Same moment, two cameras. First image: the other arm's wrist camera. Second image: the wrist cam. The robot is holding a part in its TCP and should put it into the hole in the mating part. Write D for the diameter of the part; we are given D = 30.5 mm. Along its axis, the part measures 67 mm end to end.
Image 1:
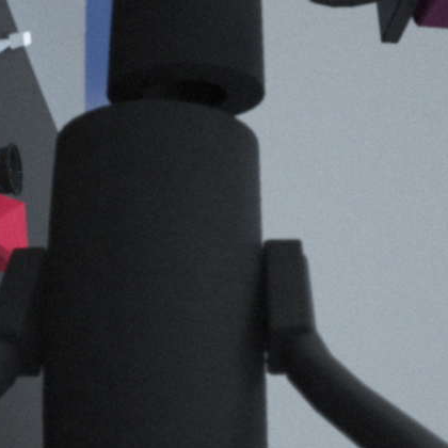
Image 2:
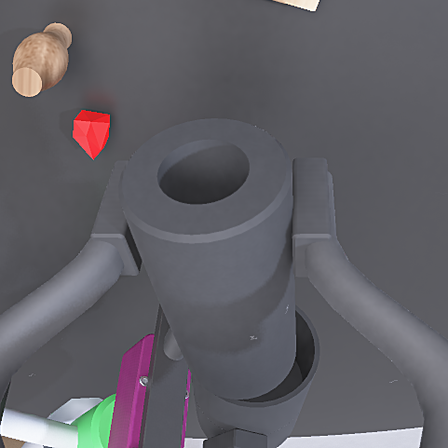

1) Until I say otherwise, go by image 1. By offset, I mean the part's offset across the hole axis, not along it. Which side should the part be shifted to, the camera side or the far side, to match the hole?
The far side, 5 mm.
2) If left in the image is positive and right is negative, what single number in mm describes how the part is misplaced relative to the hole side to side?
-5 mm
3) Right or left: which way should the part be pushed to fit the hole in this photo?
It should be pushed to the left.
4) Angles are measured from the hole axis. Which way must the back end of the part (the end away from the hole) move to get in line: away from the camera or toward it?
Away from the camera
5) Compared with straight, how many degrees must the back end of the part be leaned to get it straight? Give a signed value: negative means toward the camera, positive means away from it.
+7.6°
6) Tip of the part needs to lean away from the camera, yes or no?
No
